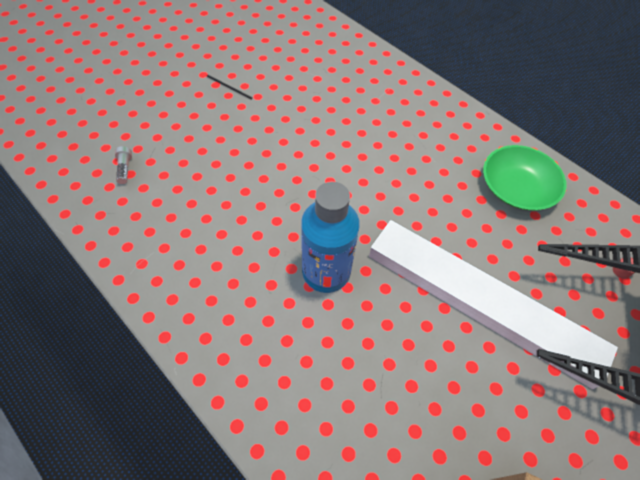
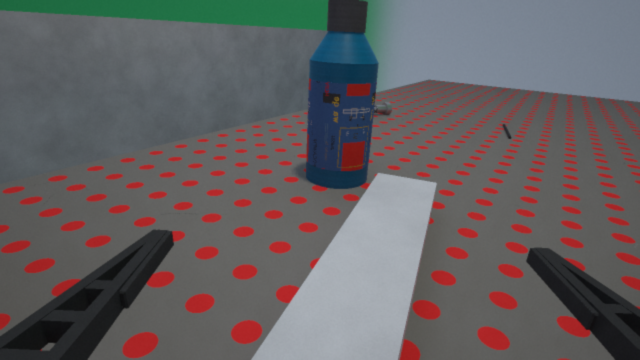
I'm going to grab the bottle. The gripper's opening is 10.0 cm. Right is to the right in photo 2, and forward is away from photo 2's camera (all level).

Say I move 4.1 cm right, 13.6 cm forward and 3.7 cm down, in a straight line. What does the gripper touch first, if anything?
The bar

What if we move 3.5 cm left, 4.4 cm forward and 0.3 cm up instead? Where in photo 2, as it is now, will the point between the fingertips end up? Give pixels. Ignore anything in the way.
(253, 173)

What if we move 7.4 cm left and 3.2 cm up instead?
(59, 124)

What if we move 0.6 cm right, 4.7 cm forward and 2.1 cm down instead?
(351, 228)

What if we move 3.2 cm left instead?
(235, 241)

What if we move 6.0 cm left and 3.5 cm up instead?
(115, 114)
